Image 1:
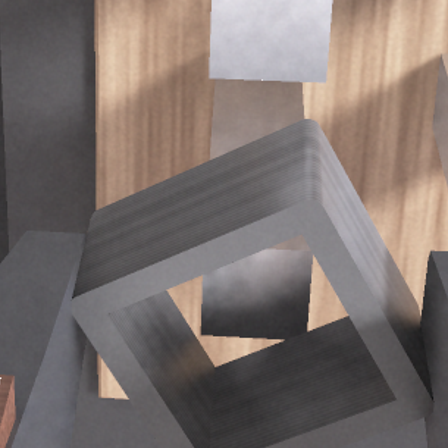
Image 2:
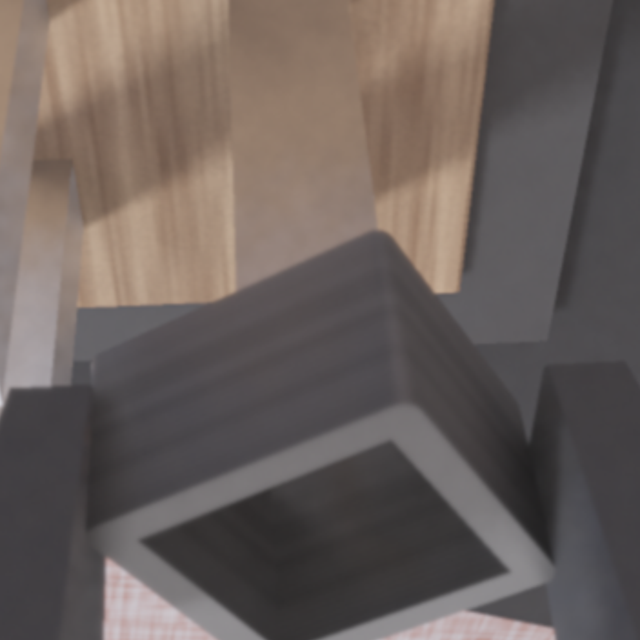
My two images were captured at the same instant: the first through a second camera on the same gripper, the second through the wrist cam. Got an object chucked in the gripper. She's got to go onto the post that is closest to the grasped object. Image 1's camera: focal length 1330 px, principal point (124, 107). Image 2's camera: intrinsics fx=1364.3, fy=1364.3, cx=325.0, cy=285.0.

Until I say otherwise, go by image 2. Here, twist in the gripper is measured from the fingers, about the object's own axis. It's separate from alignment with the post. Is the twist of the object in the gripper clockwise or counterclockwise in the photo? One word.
counterclockwise

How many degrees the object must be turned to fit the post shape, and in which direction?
30° clockwise

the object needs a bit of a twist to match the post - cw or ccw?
cw

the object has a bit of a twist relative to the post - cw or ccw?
ccw

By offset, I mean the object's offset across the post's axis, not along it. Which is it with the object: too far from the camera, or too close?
Too far from the camera, 5 mm.

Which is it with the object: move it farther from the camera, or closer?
Move it closer to the camera, 5 mm.
